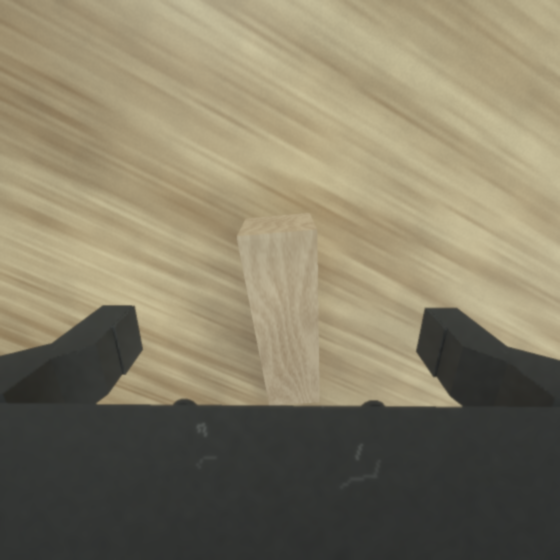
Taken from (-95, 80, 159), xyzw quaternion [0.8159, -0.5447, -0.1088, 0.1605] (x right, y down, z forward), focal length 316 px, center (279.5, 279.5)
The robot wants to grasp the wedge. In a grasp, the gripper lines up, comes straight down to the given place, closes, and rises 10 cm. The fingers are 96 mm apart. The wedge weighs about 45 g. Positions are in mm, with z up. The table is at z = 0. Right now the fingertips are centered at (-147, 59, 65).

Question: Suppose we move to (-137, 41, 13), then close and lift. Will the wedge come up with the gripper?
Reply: Yes

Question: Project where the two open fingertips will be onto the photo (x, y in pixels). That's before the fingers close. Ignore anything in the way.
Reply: (224, 268) and (419, 269)

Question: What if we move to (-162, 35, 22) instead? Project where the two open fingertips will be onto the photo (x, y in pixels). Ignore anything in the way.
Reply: (215, 323) and (408, 324)

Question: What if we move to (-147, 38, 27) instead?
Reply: (217, 299) and (424, 301)

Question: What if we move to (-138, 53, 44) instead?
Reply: (180, 286) and (421, 288)

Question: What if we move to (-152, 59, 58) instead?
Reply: (144, 327) and (405, 329)

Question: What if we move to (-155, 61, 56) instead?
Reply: (139, 330) and (393, 332)

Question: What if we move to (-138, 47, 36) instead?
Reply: (201, 284) and (429, 285)

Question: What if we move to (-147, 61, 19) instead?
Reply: (174, 276) and (376, 277)
